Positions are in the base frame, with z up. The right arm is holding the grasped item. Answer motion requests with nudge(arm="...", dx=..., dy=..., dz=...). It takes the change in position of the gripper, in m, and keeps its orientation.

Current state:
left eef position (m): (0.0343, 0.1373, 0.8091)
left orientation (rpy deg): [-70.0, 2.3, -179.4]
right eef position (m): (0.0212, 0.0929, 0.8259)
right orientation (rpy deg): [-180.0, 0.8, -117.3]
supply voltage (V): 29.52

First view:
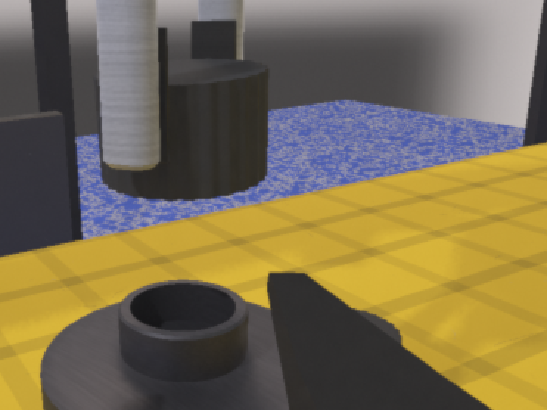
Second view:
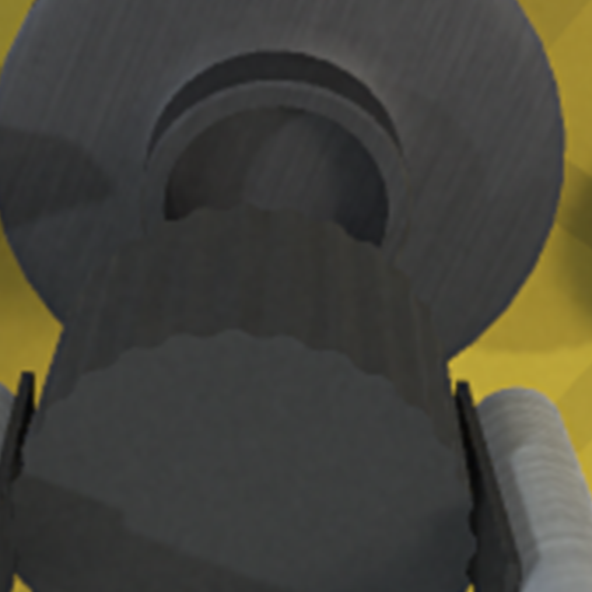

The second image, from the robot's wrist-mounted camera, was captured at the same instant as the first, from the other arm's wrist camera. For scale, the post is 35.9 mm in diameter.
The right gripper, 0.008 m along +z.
nudge(arm="right", dx=0.0000, dy=0.0000, dz=0.0080)
